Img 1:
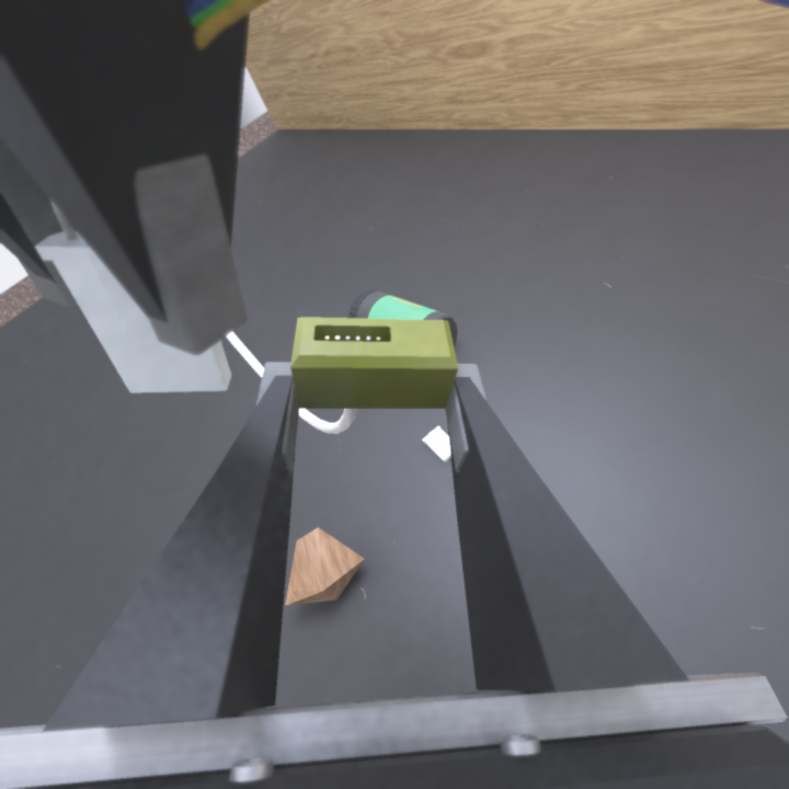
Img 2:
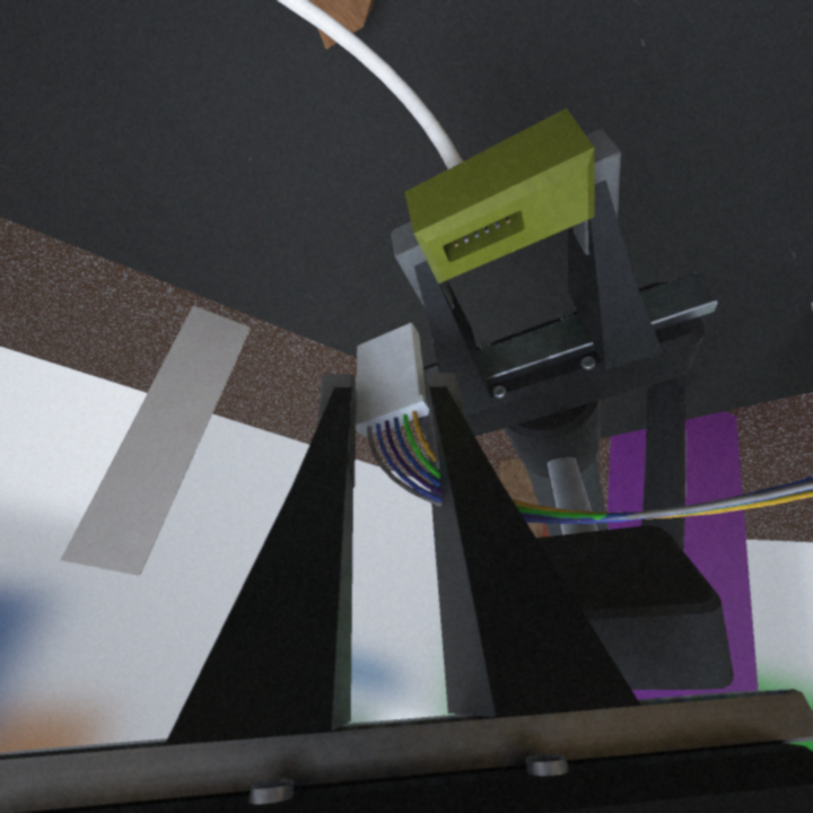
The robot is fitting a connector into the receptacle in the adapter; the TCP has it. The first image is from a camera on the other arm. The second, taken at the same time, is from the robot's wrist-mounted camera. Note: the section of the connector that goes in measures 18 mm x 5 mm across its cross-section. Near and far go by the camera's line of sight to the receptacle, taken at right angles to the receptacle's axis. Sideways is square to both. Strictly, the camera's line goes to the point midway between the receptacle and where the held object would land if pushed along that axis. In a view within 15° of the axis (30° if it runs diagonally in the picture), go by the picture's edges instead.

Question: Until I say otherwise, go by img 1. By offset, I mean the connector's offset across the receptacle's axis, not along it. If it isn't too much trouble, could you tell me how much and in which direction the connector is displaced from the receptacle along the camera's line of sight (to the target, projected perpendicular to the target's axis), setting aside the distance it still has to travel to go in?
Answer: 6.9 mm toward the camera

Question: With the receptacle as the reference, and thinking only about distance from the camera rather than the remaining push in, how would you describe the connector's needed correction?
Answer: Further from the camera

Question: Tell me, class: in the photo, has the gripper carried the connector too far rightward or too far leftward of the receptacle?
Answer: It has carried it too far leftward.

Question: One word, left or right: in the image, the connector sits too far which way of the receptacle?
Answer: left

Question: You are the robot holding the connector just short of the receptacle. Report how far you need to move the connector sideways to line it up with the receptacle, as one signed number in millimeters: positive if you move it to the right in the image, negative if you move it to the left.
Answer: +37.4 mm

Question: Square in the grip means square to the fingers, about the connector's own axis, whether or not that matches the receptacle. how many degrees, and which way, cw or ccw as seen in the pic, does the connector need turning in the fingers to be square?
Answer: 30° cw

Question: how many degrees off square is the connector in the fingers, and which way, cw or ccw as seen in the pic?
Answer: 30° ccw

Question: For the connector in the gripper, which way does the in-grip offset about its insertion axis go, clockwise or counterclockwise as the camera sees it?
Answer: counterclockwise

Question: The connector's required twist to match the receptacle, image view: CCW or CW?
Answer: CW

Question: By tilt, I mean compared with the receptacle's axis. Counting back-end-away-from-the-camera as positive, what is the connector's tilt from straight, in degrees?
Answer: 8 degrees

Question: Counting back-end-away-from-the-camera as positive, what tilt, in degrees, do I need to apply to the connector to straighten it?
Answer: -8 degrees

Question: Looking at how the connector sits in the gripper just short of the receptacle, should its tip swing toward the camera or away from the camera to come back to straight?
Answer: Its tip should swing 8° away from the camera.
